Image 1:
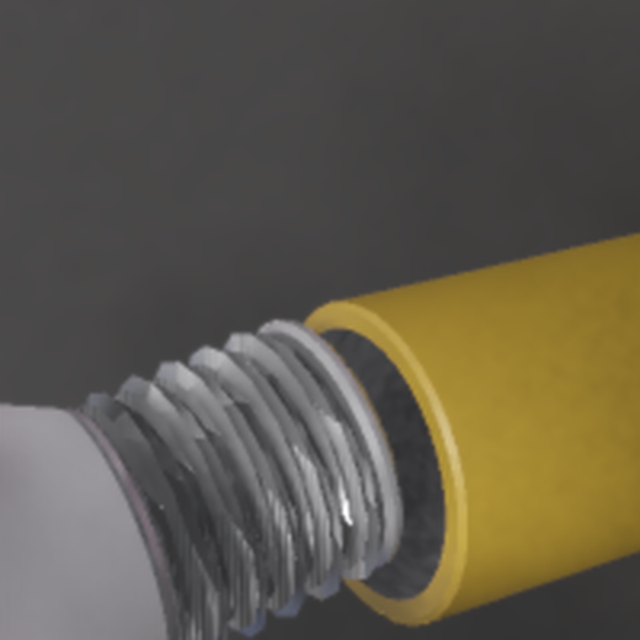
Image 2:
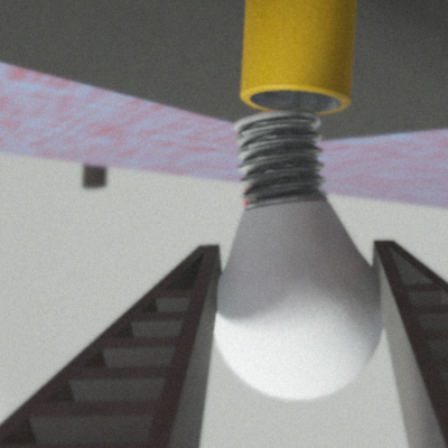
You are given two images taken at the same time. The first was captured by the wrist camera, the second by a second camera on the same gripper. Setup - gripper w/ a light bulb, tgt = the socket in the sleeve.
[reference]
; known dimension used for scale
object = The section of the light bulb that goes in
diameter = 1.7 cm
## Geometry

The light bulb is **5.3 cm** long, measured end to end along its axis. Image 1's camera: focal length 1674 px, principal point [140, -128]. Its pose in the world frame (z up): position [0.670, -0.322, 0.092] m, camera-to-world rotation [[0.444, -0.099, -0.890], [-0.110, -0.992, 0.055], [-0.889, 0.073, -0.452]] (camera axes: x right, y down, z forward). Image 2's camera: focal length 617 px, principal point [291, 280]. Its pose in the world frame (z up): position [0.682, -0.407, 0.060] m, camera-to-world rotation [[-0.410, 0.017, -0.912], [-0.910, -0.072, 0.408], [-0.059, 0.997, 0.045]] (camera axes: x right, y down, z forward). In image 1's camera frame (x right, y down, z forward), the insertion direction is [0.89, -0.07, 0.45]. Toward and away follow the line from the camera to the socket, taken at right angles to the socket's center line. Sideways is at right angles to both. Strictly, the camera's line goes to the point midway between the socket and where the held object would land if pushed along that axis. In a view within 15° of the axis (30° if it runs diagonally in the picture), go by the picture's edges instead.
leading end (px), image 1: [332, 438]
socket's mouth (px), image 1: [364, 461]
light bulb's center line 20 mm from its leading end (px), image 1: [56, 565]
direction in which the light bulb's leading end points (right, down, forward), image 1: [0.88, -0.24, 0.41]
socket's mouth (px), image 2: [295, 102]
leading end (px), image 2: [275, 119]
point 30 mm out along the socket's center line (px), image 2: [286, 258]
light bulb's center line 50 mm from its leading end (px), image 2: [306, 379]
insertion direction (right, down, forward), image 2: [0.06, -1.00, -0.04]
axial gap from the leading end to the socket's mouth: 3.7 mm
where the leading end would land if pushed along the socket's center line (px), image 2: [277, 99]
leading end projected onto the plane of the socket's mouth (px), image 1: [378, 425]
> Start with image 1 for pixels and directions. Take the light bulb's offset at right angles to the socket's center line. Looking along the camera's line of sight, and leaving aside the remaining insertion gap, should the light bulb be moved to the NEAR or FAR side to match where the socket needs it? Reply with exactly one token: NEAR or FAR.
FAR
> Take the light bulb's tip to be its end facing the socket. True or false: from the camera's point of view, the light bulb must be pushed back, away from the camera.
True
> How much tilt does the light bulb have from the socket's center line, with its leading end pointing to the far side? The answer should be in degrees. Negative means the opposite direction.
-6
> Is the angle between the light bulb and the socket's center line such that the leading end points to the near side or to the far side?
near side
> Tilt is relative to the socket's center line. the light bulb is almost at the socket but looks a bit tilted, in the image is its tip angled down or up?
its tip is angled up.
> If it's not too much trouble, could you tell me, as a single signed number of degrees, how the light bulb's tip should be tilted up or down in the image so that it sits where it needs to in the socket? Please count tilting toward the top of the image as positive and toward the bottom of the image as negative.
-8°
